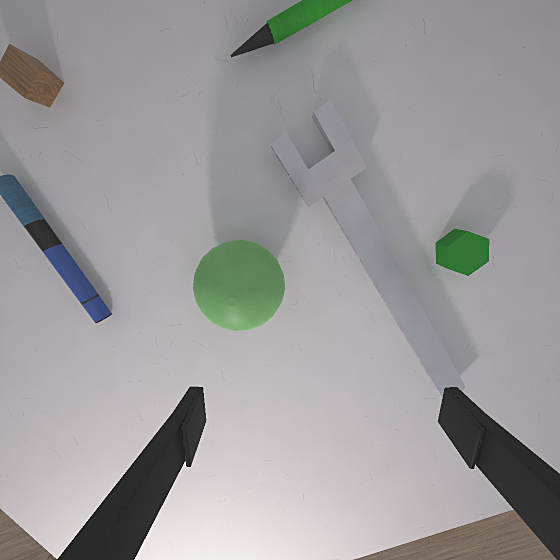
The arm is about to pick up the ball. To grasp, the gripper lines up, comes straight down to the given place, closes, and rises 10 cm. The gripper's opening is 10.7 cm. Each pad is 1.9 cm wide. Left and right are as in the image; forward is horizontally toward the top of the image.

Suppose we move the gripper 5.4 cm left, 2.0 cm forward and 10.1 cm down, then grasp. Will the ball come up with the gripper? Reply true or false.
true

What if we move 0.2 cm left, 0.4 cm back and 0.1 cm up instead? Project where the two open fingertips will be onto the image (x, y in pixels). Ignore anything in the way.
(201, 411) and (436, 412)

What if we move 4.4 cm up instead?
(166, 507) and (519, 509)

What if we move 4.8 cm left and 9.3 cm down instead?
(175, 317) and (313, 317)

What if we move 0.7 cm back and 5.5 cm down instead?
(228, 352) and (392, 352)

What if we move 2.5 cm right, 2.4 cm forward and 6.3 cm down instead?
(266, 303) and (432, 304)

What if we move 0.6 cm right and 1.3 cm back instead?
(220, 427) and (448, 428)

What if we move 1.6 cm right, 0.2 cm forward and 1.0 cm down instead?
(243, 386) and (463, 386)

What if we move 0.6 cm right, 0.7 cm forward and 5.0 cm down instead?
(234, 336) and (406, 337)
